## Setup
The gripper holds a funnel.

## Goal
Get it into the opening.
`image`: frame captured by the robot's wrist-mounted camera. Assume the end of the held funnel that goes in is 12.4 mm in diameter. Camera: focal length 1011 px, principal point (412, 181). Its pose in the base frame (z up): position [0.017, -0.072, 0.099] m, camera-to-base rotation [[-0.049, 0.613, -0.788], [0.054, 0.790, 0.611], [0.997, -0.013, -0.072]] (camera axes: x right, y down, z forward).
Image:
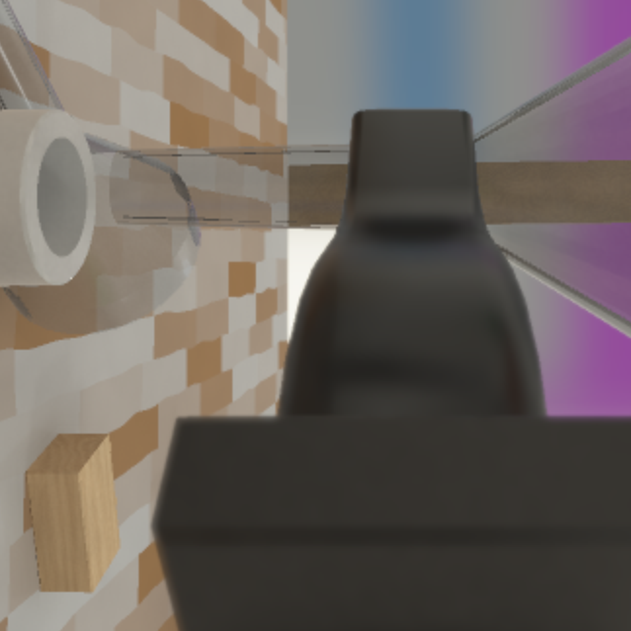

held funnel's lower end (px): (120, 187)
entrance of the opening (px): (63, 197)
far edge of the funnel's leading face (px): (130, 187)
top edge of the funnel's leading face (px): (120, 150)
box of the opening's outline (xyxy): [37, 137, 86, 256]
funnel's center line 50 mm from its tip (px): (492, 187)
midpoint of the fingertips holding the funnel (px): (412, 164)
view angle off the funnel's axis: 74°
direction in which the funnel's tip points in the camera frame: [-1.00, 0.00, 0.00]
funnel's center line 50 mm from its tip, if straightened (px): (493, 182)
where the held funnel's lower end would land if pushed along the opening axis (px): (110, 187)

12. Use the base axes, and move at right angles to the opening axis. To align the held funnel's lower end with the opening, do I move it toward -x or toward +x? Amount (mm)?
+x, 12.7 mm

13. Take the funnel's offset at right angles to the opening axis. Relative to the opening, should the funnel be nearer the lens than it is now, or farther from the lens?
Nearer

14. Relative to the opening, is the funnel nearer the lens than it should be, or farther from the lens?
Farther

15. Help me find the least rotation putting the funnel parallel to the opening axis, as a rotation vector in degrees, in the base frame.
[3, 3, 0]

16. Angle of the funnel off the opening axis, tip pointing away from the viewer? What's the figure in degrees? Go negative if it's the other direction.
-4

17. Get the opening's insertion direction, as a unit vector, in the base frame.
[0.00, 0.00, -1.00]

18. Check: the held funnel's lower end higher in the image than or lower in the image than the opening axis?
higher

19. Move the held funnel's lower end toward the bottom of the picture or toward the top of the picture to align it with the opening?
down

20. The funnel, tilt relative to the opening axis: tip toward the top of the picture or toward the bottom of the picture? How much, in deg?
up, 1°

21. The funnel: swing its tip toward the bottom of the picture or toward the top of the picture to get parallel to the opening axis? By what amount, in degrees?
down, 1°
